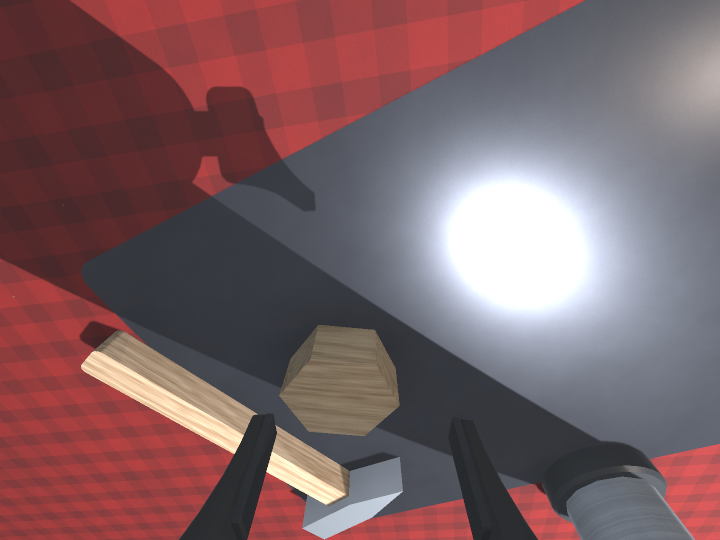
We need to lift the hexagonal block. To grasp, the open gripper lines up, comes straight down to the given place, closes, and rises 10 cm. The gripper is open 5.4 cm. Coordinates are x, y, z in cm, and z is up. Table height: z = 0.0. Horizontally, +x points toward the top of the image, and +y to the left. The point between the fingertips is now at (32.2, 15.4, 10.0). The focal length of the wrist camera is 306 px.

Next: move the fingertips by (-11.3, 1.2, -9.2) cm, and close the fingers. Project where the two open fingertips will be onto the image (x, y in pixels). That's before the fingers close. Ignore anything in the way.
(311, 410) and (383, 411)

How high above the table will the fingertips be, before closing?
0.8 cm

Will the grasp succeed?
No
